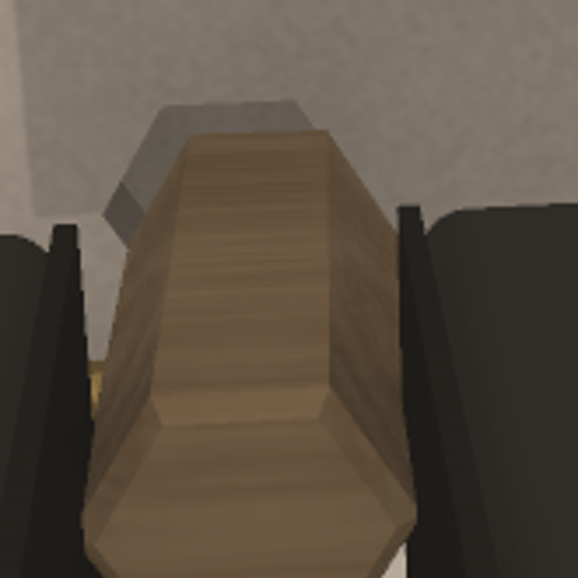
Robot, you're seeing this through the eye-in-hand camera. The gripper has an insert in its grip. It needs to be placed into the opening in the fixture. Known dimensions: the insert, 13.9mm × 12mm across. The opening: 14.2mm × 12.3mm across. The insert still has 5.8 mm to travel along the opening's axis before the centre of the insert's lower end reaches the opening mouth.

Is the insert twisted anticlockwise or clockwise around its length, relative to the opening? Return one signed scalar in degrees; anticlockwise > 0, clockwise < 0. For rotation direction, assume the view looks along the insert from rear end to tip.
0

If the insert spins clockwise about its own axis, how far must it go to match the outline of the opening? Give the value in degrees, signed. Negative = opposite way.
0

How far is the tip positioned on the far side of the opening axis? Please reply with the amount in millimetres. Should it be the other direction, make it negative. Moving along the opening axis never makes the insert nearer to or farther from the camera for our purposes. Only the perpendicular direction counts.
-1.0

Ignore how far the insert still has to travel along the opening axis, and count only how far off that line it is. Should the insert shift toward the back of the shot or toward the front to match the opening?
Toward the back

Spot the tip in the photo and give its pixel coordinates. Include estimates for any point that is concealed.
x=264, y=232

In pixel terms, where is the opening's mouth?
x=234, y=207

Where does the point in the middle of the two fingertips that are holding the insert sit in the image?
x=249, y=414

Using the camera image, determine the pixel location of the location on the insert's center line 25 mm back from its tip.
x=250, y=473

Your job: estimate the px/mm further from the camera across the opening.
16.7

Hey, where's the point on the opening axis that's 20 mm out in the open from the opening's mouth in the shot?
x=235, y=374

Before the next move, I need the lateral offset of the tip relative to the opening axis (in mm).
1.8 mm
